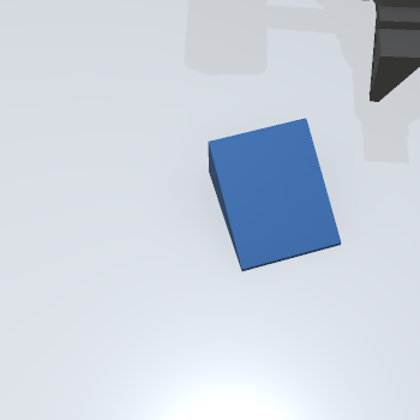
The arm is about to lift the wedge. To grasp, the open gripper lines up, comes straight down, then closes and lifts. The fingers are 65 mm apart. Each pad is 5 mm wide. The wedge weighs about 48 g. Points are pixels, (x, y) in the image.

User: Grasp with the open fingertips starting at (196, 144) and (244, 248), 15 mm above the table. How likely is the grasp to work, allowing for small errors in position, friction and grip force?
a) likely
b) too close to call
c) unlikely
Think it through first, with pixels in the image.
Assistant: Way in: clear.
The fingers overlap it by 11 mm from their tips.
They only catch its edge, so the first finger pushes it aside.
Answer: c
